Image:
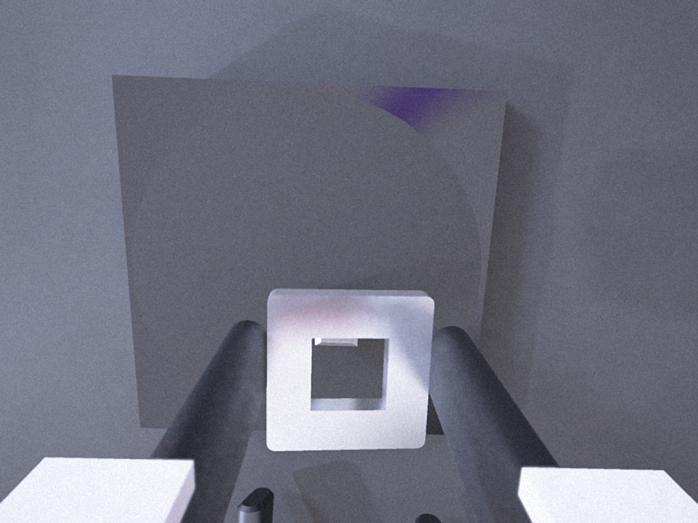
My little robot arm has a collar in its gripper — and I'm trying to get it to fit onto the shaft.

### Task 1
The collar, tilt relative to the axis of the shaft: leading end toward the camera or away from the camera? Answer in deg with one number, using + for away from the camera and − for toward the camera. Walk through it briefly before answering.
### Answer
If it were straight, the collar would be seen about 26° from end-on
It's seen about 23° from end-on
Its back end leans 26 - 23 = 3° toward the camera, so its leading end points away from the camera
So: 3
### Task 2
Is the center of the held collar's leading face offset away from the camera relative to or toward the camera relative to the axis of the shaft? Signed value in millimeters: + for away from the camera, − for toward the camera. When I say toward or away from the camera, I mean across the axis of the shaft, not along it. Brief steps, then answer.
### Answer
Leading end at (347, 364), shaft at (336, 328)
Gap along the axis ≈ 15.8 mm
Pushed straight on, it lands at (346, 343)
Its miss has a component of 14.9 px away from the camera
Scale that way ≈ 2.8 px/mm
Offset = 14.9 / 2.8 = 5.3 mm
So: 5.3
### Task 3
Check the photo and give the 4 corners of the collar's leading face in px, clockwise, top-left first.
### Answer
(269, 288), (428, 290), (418, 434), (269, 436)
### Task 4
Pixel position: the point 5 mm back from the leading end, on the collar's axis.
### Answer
(348, 371)
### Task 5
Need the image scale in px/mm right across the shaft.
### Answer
3.0
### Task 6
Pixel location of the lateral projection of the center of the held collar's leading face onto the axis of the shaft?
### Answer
(336, 348)
